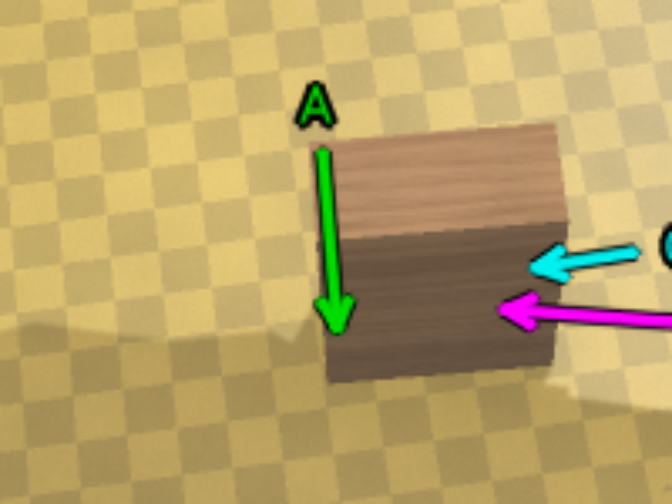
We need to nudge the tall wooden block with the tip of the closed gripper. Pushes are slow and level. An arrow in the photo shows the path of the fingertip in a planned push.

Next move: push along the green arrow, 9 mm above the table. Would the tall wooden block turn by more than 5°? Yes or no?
Yes

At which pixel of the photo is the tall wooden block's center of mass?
(436, 259)

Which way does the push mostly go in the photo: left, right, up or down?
down

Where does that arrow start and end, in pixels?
From (322, 153) to (337, 327)
